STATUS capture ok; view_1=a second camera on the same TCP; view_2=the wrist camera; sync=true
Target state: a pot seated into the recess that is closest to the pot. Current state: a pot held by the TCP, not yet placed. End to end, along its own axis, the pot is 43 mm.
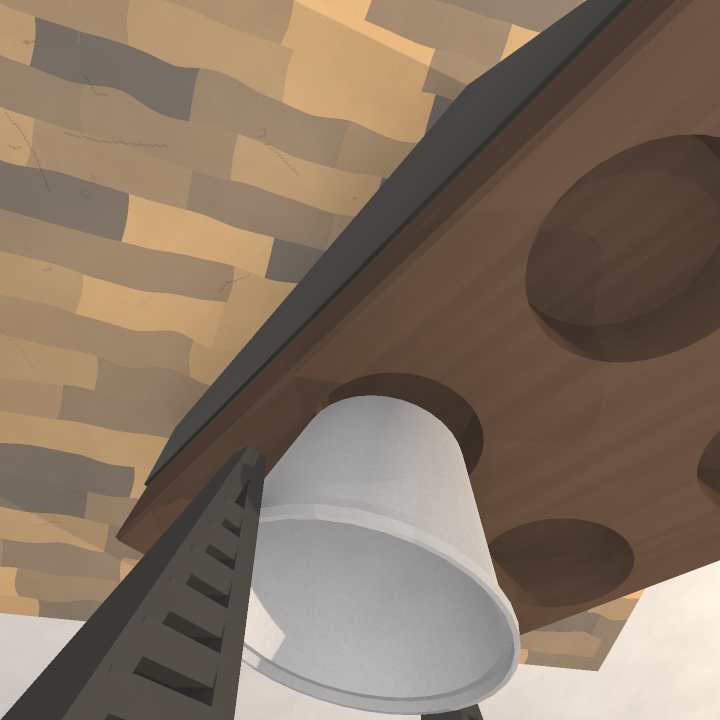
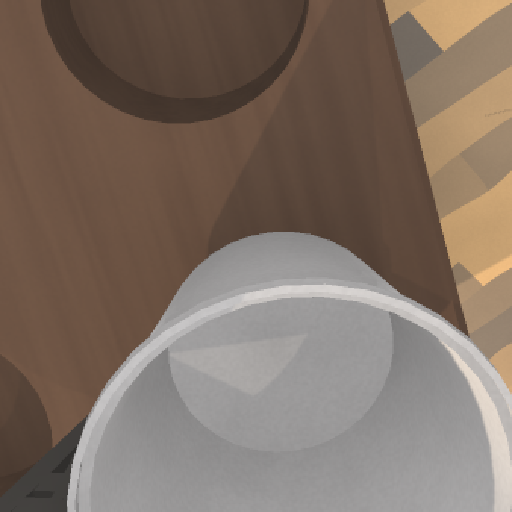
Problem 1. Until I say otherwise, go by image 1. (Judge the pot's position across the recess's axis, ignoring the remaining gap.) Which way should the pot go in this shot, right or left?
It should go right.
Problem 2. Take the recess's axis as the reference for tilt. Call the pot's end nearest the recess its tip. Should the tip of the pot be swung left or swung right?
It should be swung left.
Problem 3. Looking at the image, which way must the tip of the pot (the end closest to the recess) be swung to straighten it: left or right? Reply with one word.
left
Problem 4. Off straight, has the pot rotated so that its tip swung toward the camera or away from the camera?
Away from the camera
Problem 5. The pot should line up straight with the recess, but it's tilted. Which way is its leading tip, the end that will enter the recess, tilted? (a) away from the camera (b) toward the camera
a
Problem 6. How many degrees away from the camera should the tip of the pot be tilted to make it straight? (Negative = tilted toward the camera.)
-2°
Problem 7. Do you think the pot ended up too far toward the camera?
No
